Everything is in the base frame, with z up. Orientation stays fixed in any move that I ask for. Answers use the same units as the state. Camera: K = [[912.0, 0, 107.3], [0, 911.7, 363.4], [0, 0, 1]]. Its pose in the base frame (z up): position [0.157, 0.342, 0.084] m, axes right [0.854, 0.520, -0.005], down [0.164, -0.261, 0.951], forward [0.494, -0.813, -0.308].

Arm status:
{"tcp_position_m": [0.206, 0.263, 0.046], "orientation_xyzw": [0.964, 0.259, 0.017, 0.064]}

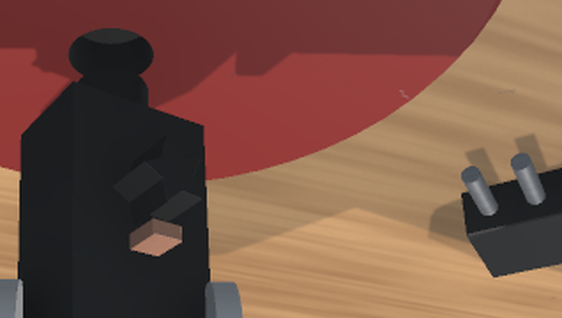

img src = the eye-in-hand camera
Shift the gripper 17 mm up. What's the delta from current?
[0.000, 0.000, 0.017]
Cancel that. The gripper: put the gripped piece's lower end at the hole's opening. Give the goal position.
[0.205, 0.265, 0.043]
